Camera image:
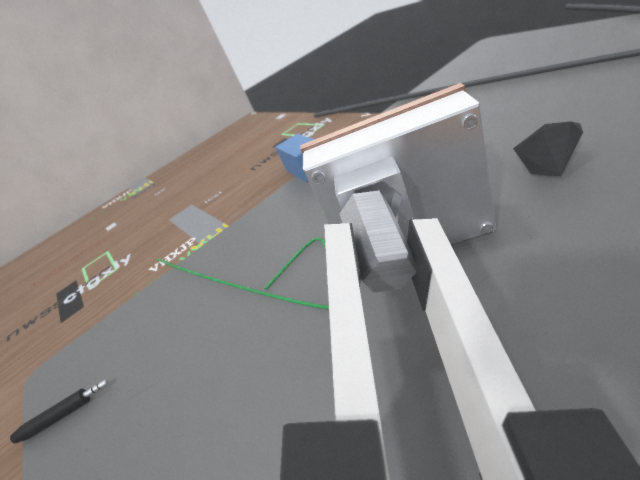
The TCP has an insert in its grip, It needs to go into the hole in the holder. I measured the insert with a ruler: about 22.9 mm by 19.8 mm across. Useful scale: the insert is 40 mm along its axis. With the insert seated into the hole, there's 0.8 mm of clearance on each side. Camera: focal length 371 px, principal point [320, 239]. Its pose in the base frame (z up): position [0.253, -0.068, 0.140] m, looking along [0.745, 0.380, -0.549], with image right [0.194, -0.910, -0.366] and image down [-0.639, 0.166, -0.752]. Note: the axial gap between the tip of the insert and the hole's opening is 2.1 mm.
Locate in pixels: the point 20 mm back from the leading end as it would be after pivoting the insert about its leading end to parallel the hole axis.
[370, 234]
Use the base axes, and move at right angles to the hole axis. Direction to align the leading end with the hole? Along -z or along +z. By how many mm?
2.5 mm -z
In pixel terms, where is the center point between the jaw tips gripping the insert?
[379, 241]
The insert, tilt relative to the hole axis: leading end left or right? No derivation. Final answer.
left
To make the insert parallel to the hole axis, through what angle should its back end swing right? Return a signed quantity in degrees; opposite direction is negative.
-5
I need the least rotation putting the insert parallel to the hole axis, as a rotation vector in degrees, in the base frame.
[-2, 10, -4]
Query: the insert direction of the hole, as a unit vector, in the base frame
[0.97, 0.23, 0.00]
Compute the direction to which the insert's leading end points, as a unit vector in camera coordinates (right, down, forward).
[-0.16, -0.69, 0.71]
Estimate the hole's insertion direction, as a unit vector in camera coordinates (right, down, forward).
[-0.02, -0.58, 0.81]
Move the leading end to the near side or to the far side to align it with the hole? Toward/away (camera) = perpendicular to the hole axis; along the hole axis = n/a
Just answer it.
far side
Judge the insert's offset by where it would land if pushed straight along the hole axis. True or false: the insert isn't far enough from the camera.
True
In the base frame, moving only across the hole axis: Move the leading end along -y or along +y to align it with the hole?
-y
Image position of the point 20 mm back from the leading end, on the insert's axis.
[376, 239]
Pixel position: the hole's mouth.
[375, 207]
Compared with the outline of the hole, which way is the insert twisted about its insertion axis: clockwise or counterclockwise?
It's twisted clockwise.
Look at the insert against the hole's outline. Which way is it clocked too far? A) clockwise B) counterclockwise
A
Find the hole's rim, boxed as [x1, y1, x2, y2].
[350, 183, 401, 228]
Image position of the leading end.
[364, 208]
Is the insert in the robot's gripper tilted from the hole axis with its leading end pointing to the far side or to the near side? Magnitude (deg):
10 degrees to the near side
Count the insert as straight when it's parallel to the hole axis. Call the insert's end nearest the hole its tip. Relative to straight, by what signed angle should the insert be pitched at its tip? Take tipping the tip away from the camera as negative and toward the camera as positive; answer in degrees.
-10°
